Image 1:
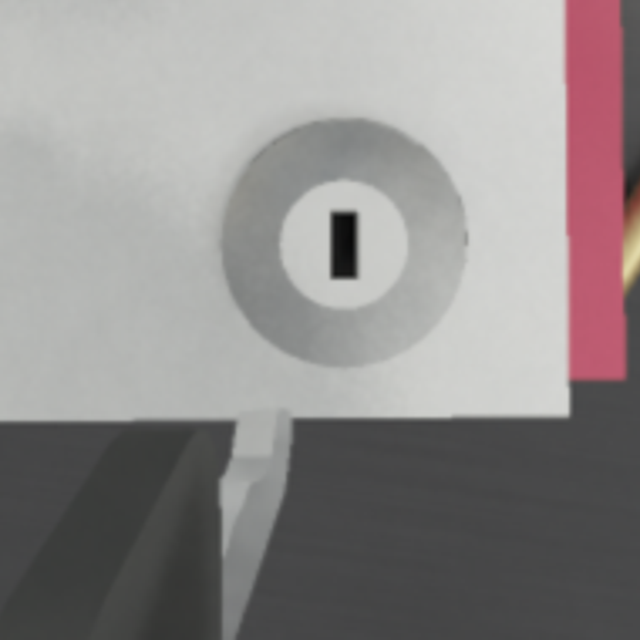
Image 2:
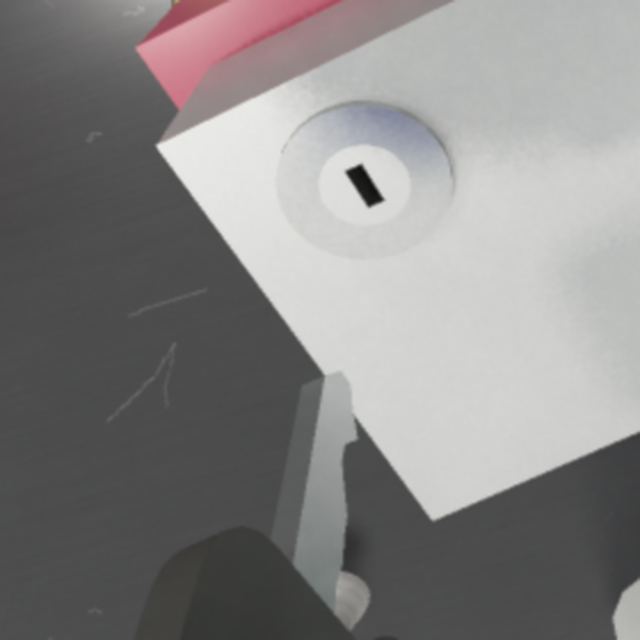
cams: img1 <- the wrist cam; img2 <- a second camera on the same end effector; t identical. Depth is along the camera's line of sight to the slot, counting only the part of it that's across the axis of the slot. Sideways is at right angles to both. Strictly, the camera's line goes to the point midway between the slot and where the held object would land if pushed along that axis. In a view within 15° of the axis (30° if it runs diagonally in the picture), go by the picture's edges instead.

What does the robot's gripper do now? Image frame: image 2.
It's lined up and straight, so guide it straight in.
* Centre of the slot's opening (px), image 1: (343, 244)
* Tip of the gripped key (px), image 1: (273, 422)
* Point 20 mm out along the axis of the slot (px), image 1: (313, 318)
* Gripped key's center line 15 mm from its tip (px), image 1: (225, 542)
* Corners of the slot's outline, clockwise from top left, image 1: (329, 209), (357, 209), (358, 279), (330, 279)
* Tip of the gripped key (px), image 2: (334, 382)
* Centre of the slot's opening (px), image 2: (364, 185)
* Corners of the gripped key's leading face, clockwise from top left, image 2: (318, 380), (340, 370), (350, 384), (328, 394)
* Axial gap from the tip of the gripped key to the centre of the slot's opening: 39.3 mm
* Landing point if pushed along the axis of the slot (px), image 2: (364, 185)
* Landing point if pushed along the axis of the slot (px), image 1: (344, 245)
